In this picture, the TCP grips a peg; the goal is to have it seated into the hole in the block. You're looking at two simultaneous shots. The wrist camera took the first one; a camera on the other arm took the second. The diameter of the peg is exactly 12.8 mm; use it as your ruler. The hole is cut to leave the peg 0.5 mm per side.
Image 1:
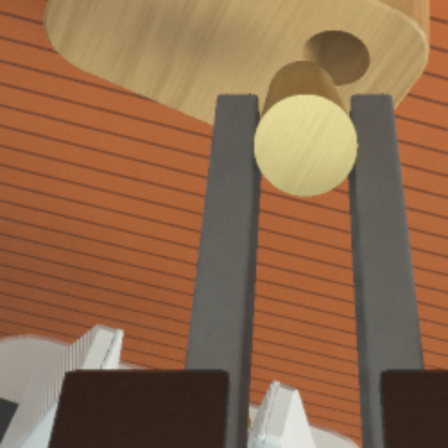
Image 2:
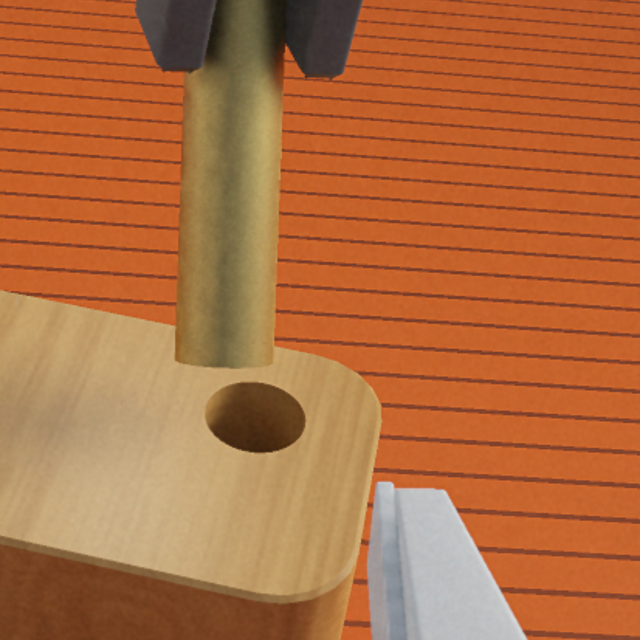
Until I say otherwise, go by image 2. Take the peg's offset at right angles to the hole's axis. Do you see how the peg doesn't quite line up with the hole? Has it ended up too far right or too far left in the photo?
It's ended up too far left.
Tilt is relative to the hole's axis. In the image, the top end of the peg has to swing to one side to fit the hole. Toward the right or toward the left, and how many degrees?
Toward the right, 5.2°
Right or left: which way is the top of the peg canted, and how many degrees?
Left, 5.2 degrees
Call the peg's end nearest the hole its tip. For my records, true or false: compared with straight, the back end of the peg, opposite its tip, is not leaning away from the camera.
False
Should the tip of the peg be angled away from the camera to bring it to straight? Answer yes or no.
yes
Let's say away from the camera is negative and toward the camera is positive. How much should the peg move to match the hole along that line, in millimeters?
-2 mm
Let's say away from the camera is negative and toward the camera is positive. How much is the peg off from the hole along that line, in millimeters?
+2 mm
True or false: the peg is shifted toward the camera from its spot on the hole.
True
